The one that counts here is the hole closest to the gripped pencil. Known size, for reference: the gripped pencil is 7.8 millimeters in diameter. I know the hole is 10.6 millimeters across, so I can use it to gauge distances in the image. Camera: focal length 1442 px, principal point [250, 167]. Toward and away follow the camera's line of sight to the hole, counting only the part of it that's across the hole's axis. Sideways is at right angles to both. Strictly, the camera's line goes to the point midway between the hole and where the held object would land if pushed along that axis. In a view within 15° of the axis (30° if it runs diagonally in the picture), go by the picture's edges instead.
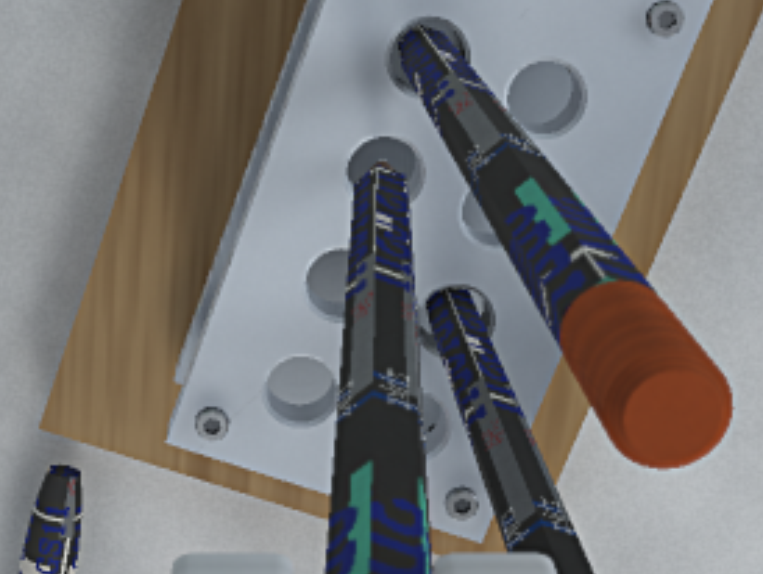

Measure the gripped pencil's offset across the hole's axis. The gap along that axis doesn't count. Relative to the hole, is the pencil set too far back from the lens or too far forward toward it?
Too far forward toward the lens, 2 mm.
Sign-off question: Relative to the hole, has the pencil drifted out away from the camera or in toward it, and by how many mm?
In toward the camera, 2 mm
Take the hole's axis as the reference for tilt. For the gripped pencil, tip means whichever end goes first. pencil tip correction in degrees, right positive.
-4.9
